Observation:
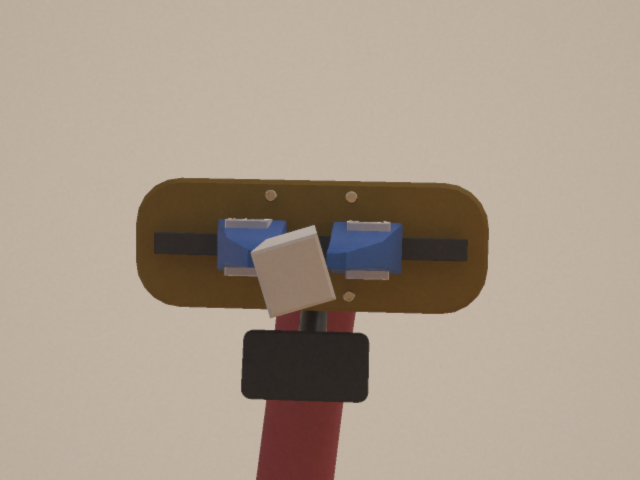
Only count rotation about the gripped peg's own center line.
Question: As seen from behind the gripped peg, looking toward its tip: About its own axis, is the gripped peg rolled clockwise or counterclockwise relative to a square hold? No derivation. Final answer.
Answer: clockwise
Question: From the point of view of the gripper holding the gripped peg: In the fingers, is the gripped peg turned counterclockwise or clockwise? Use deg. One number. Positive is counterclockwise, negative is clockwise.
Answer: -18
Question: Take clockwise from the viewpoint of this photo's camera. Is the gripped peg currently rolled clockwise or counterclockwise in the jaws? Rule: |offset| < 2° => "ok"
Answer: counterclockwise
